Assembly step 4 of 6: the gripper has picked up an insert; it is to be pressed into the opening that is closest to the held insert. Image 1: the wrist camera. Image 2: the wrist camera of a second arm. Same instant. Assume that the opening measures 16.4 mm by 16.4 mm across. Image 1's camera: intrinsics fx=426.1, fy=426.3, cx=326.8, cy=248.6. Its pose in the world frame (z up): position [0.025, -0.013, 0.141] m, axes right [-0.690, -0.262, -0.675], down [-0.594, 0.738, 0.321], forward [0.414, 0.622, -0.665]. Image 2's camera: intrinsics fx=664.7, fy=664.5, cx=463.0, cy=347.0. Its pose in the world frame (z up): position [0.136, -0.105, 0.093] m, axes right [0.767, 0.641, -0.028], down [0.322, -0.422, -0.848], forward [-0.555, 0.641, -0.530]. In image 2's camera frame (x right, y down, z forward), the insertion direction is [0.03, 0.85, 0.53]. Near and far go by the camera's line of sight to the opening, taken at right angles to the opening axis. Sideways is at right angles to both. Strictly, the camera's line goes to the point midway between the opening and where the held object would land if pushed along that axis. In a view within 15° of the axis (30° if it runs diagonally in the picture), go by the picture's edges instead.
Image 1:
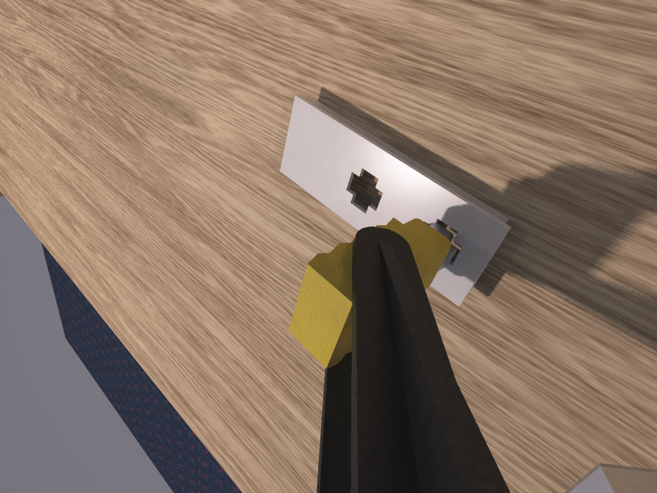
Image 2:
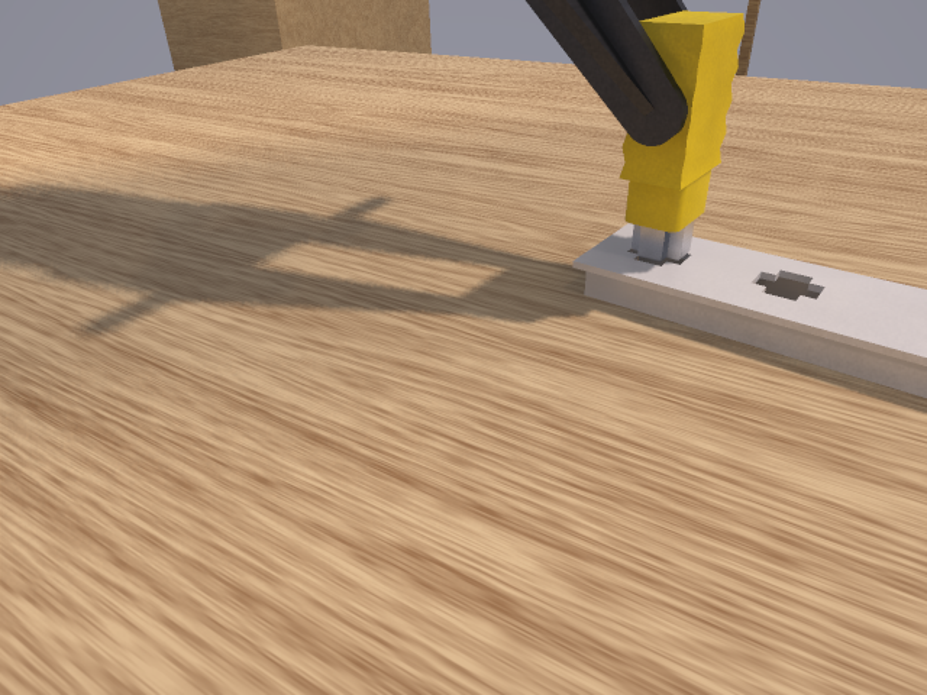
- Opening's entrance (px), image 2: [659, 253]
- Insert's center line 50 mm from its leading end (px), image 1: [347, 299]
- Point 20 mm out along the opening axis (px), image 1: [407, 262]
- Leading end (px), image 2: [660, 250]
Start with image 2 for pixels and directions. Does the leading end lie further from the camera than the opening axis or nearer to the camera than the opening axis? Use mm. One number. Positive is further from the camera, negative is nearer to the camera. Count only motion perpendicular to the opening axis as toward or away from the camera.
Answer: 0.1
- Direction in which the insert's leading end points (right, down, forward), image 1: [0.68, -0.32, 0.66]
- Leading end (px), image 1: [436, 243]
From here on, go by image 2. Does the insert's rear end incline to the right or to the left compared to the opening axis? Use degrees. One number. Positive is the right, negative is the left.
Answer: 0.1
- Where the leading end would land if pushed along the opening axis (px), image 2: [659, 253]
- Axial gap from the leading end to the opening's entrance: 0.7 mm
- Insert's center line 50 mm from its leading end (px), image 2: [685, 69]
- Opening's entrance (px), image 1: [438, 243]
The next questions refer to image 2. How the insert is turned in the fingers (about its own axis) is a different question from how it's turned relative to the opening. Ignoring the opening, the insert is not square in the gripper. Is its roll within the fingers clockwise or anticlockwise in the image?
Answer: Clockwise
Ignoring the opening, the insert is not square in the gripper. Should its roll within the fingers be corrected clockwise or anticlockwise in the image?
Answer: Anticlockwise
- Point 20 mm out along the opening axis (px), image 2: [668, 187]
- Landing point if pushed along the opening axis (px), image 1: [437, 243]
